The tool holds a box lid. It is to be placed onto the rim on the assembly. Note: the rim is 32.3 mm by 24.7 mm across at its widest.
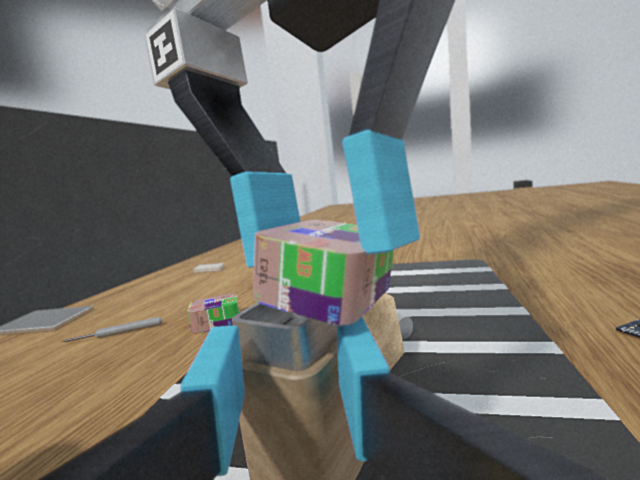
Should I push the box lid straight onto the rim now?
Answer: No. Swing the box lid's top 11 deg to the left and 3 deg further from the camera, pivoting on its lower end. Move the box lid 10.0 mm to the left and 8.6 mm further from the camera. Then slide it straight on.

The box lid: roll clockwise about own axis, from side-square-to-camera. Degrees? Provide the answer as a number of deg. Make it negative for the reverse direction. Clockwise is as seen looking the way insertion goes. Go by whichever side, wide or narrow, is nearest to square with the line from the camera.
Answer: 25

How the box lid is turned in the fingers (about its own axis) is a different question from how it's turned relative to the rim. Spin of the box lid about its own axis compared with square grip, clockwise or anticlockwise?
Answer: anticlockwise

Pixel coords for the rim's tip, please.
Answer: (293, 303)

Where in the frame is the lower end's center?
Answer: (325, 291)

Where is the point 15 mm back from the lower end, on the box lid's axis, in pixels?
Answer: (330, 240)

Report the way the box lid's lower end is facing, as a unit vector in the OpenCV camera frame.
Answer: [-0.08, 0.97, 0.21]

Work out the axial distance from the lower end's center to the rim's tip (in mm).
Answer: 5.1 mm

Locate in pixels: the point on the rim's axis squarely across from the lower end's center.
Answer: (290, 287)

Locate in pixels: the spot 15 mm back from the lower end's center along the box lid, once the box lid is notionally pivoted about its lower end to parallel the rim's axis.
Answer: (319, 239)

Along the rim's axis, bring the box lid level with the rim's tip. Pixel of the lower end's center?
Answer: (327, 309)

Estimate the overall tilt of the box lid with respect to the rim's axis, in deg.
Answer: 11 deg
